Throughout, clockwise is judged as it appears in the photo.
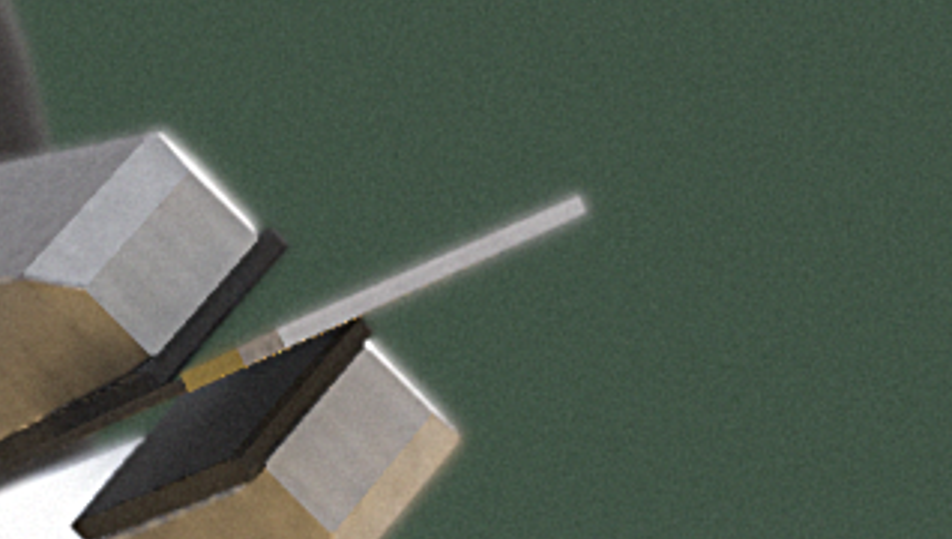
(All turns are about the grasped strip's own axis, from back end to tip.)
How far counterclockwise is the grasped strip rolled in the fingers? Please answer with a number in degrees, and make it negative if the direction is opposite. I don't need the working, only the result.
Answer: -23.0
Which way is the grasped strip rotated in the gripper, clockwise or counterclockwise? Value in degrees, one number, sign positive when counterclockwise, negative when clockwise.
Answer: -23.0
